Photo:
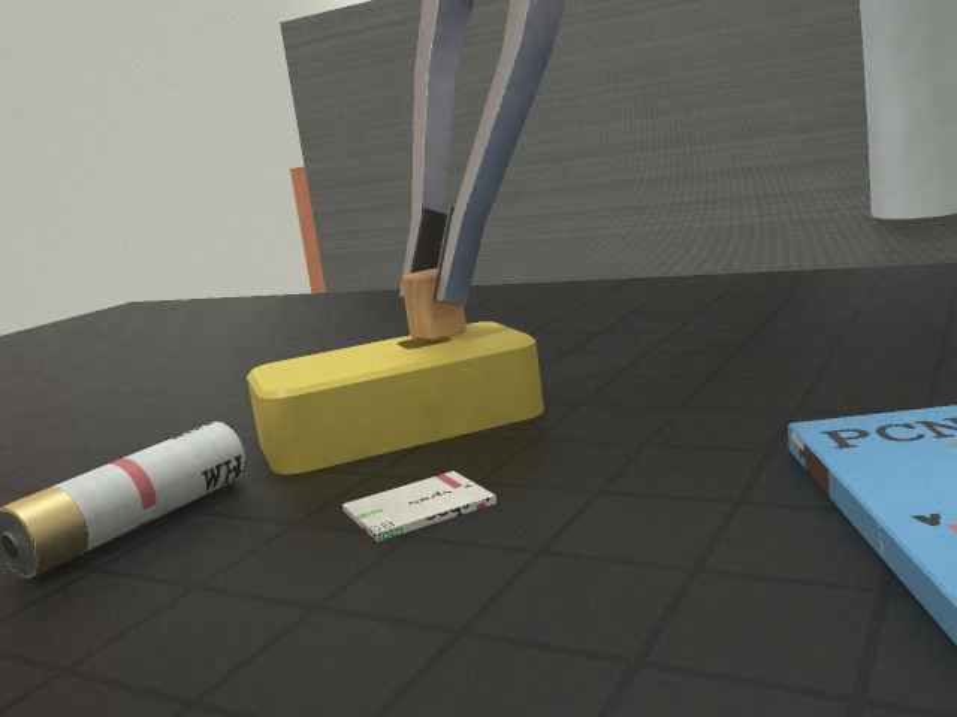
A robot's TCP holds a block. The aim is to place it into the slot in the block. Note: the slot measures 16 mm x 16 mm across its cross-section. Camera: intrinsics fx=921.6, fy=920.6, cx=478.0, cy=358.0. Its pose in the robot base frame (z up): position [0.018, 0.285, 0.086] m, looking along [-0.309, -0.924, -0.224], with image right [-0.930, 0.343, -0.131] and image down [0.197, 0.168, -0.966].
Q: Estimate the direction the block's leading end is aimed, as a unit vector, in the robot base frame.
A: [0.00, 0.00, -1.00]
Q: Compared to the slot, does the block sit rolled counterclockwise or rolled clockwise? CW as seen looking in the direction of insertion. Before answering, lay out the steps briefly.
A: Across its leading end, its midline runs from (421, 338) to (455, 329)
Matched to the slot, that would run from (419, 338) to (457, 330)
So it's rolled about 16° counterclockwise
Answer: counterclockwise
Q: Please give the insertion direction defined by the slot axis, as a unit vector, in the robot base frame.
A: [0.00, 0.00, -1.00]
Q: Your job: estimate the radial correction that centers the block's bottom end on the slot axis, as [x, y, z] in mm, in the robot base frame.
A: [5.5, 0.4, 0.0]
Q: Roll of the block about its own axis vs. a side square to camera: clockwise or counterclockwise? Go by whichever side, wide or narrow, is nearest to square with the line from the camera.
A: counterclockwise
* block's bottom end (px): (438, 334)
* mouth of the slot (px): (423, 341)
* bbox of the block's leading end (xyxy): [410, 328, 466, 340]
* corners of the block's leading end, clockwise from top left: (410, 337), (444, 328), (466, 331), (432, 340)
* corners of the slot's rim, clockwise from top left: (394, 342), (439, 333), (454, 340), (407, 350)
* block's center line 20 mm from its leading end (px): (430, 275)
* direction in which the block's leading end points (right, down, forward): [0.13, 0.97, 0.22]
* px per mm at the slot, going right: 3.0
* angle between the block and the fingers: 23 deg
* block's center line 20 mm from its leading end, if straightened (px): (430, 275)
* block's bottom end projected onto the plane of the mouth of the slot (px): (439, 338)
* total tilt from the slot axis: 0 deg
